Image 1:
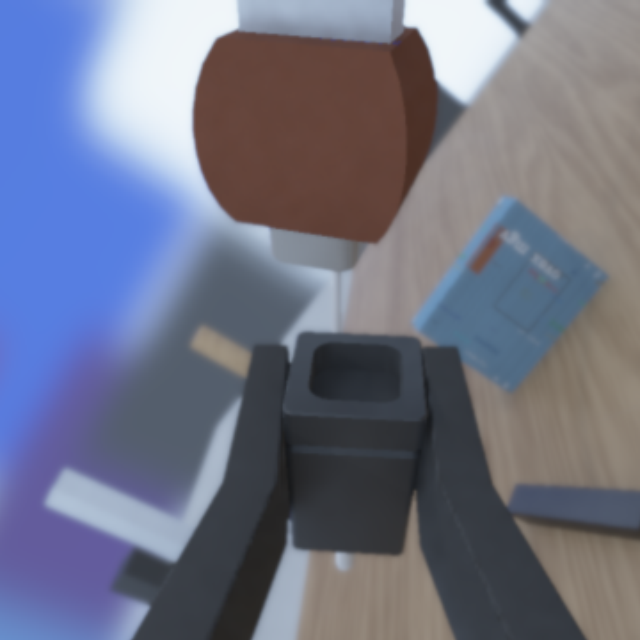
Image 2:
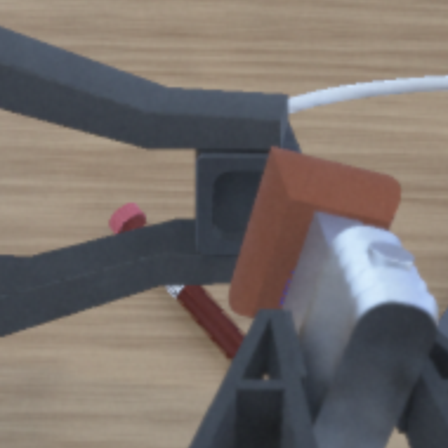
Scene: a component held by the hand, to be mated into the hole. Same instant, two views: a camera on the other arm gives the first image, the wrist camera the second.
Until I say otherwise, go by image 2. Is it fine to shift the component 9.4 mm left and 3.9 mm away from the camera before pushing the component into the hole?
No. Twist the component 13.6° counterclockwise, as seen from its back end. Then make that move, and guide it straight in.
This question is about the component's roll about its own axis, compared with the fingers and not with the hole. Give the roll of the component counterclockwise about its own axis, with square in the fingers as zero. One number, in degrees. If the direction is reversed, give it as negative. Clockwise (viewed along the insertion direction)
-13.6
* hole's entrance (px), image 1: (356, 370)
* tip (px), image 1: (322, 248)
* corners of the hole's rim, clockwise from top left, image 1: (314, 341), (402, 345), (404, 403), (306, 398)
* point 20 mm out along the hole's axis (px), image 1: (362, 261)
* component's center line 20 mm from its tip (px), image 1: (322, 107)
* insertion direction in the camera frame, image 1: [-0.02, 0.72, 0.69]
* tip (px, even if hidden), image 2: (297, 208)
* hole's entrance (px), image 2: (249, 207)
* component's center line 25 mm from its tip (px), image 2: (315, 262)
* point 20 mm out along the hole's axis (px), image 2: (255, 243)
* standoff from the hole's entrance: 17.9 mm
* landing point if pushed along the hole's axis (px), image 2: (287, 178)
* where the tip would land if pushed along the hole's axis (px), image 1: (322, 341)
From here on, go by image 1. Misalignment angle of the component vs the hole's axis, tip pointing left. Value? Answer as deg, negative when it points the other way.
0.0
